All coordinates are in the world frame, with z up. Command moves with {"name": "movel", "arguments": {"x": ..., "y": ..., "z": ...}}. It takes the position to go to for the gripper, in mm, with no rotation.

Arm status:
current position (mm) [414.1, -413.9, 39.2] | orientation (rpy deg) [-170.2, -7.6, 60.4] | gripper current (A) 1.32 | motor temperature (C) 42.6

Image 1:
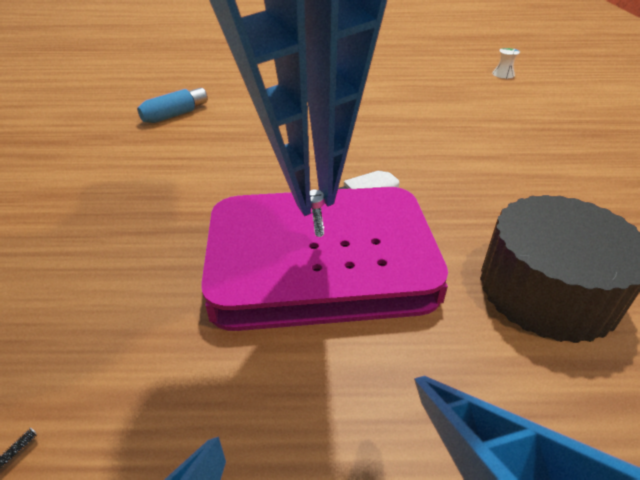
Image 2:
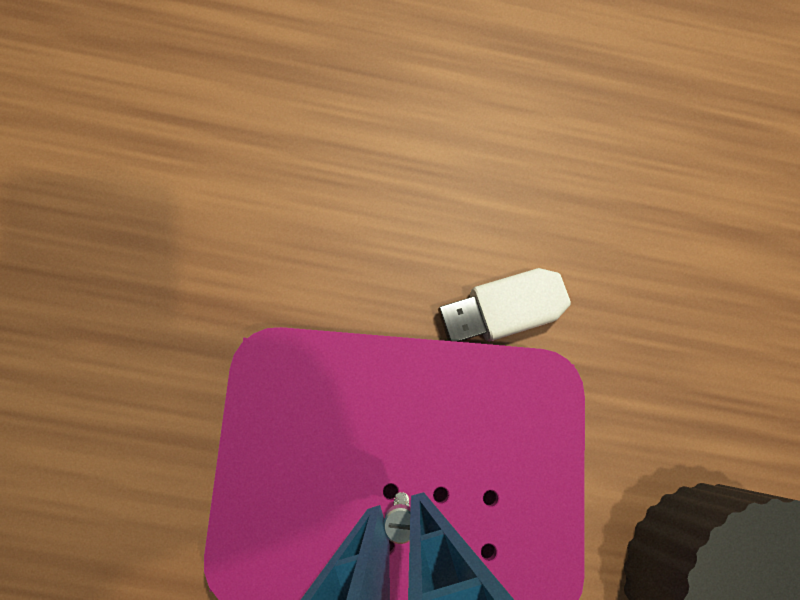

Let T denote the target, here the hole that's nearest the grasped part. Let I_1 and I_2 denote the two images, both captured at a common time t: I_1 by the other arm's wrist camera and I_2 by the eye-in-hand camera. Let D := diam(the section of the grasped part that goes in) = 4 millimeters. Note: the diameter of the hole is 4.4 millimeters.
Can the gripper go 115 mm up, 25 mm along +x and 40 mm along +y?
{"name": "movel", "arguments": {"x": 439.1, "y": -373.9, "z": 154.2}}
